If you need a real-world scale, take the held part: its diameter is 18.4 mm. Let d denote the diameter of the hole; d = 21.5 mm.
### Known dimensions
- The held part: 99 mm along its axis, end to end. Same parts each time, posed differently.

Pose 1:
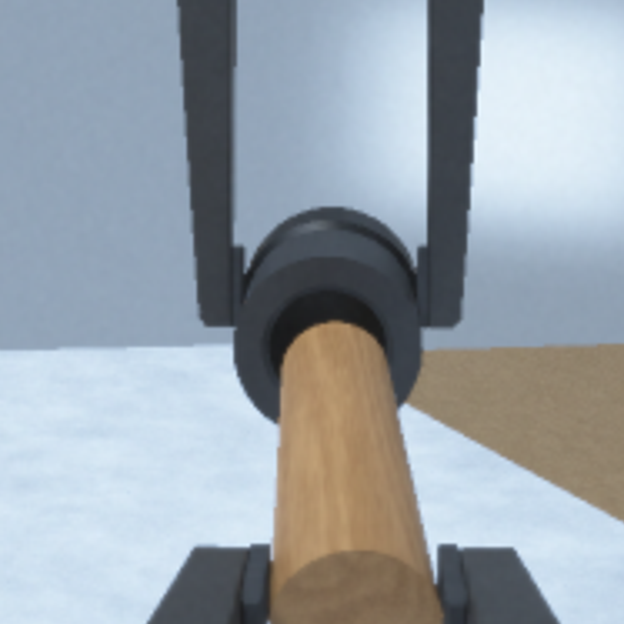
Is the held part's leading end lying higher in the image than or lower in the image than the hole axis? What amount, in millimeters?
1.4 mm lower
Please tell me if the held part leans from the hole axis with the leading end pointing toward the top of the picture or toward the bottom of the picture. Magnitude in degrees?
0°

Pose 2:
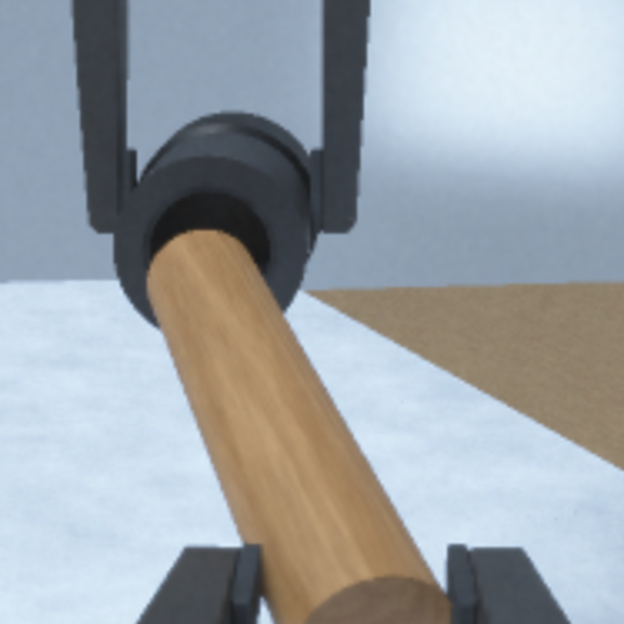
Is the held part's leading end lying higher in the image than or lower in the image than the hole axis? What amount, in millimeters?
1.9 mm lower
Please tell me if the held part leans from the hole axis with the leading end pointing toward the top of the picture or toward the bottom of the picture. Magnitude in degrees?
9° up

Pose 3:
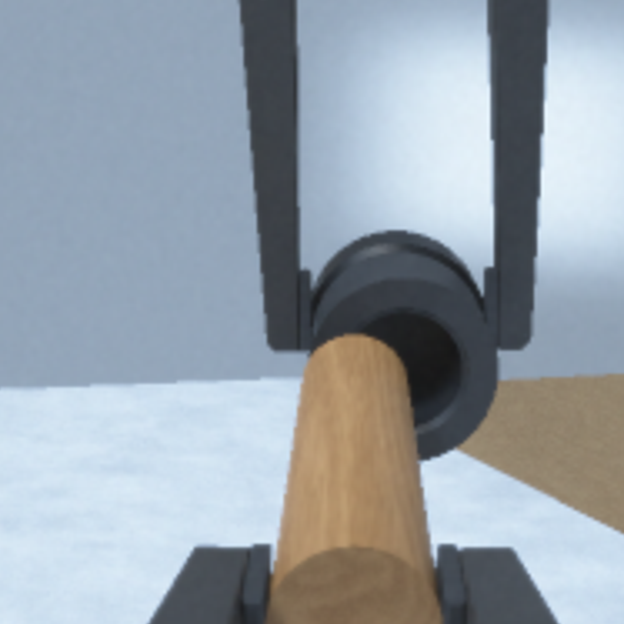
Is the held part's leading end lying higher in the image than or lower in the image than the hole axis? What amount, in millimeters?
0.5 mm lower
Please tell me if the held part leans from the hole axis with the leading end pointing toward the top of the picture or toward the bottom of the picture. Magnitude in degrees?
0°

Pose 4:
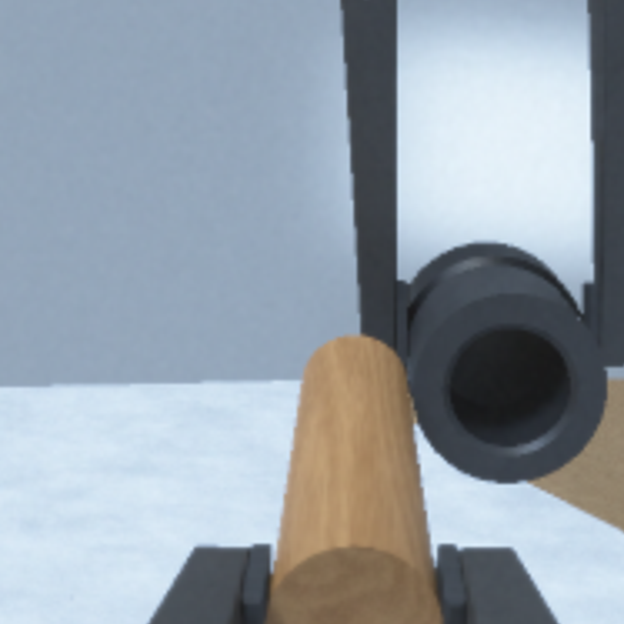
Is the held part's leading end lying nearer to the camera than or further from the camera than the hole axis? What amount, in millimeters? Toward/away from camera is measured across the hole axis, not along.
6.7 mm nearer
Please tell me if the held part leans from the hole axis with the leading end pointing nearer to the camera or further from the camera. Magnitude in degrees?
0°
